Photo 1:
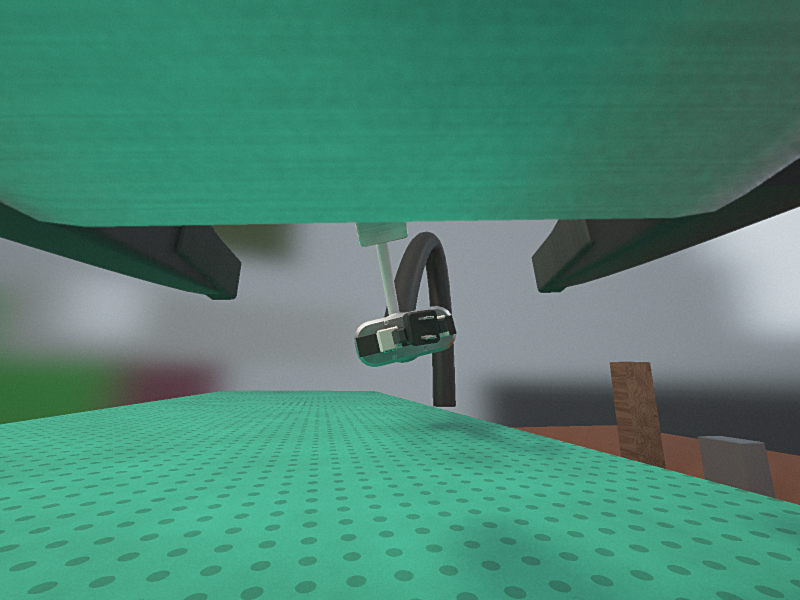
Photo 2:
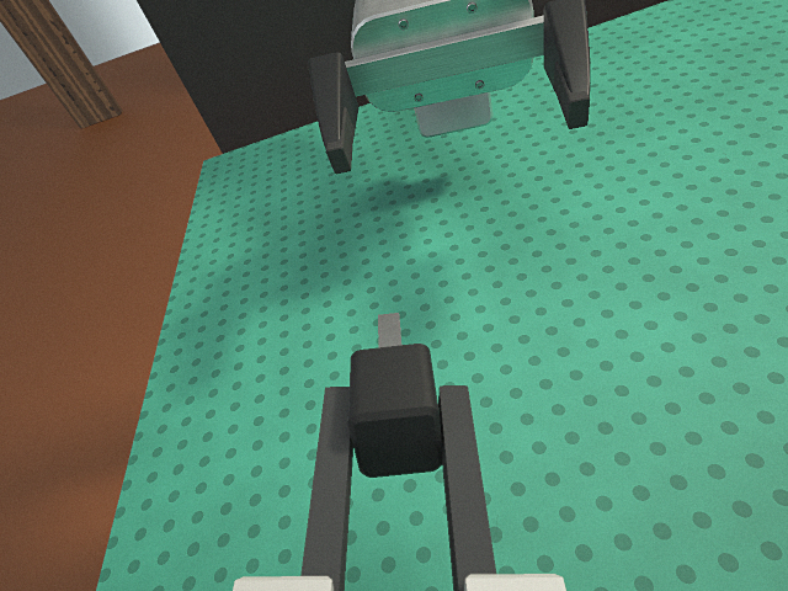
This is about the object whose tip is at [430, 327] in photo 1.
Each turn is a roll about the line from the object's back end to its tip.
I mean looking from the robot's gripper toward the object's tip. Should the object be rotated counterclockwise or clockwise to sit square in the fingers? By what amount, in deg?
clockwise, 5.5 deg
